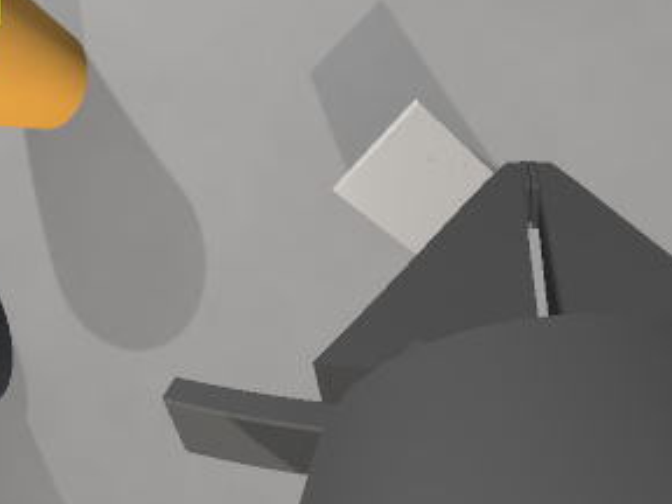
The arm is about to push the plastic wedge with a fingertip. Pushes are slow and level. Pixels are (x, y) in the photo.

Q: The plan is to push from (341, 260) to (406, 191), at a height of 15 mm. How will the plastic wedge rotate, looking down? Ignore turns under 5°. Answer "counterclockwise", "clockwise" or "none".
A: none
